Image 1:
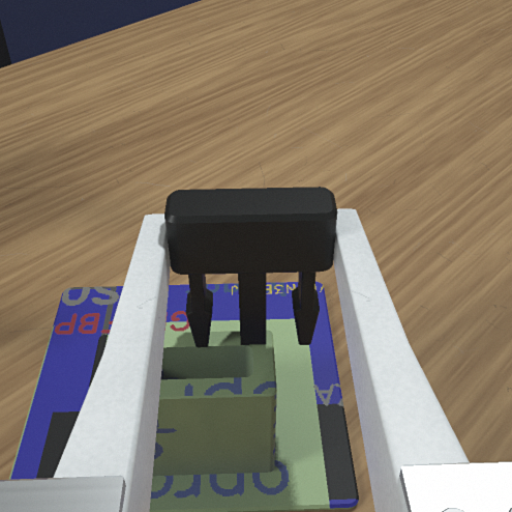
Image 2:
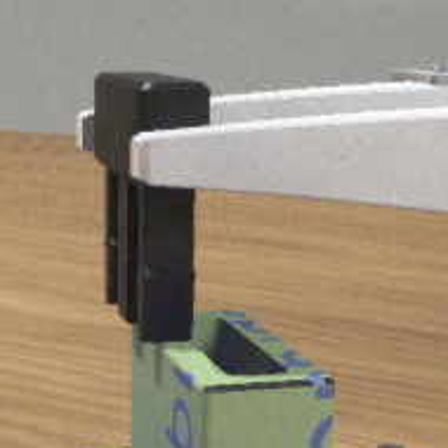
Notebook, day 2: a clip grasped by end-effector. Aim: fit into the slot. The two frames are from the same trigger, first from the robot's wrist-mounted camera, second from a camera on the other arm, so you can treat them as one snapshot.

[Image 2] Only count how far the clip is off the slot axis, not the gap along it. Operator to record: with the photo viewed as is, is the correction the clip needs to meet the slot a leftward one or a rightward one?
Rightward
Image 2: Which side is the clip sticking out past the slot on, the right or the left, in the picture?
left
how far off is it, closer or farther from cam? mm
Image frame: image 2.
farther, 12.8 mm
